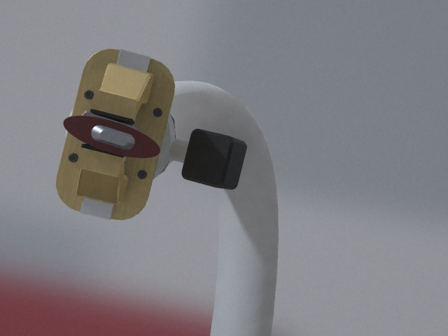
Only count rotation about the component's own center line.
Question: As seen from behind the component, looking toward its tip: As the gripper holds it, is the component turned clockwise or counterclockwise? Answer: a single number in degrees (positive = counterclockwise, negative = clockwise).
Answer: 3
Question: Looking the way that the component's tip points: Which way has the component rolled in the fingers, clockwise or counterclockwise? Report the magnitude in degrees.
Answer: Counterclockwise, 3°
